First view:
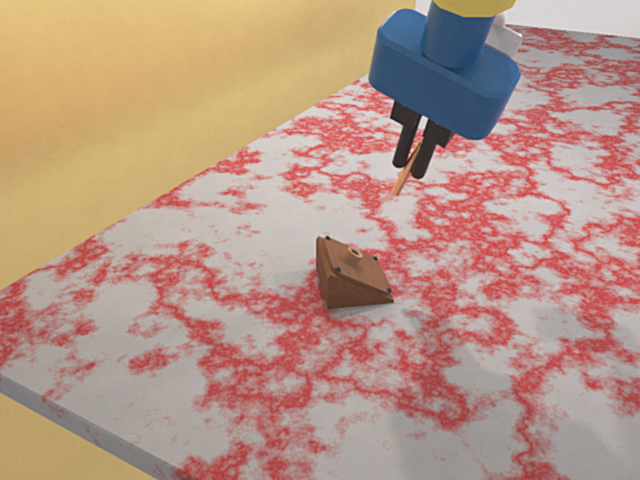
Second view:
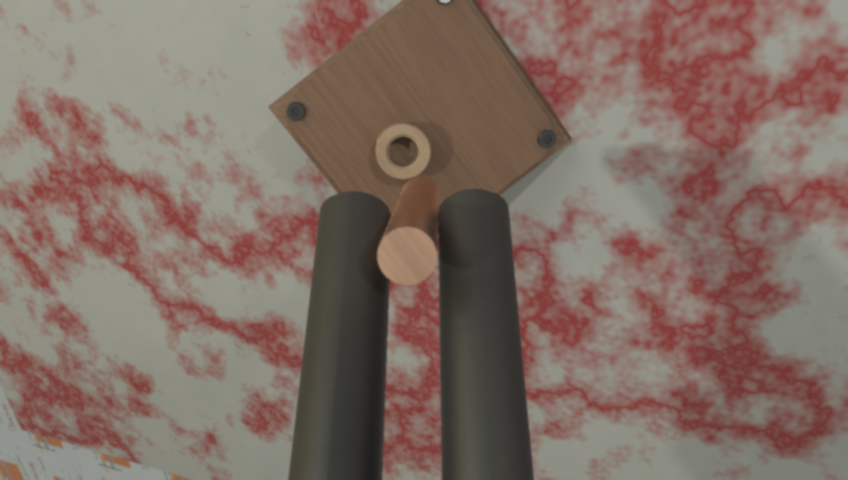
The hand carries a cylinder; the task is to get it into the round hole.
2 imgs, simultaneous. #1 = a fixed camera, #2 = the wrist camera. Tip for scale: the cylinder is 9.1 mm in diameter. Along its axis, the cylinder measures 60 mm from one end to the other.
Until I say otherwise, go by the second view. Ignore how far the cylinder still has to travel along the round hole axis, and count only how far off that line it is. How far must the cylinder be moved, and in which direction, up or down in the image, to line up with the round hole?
4 mm up
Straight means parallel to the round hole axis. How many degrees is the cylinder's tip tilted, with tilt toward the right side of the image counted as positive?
6.1°
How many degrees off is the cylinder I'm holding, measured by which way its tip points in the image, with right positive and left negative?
6.1°
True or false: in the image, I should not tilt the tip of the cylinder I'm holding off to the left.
False
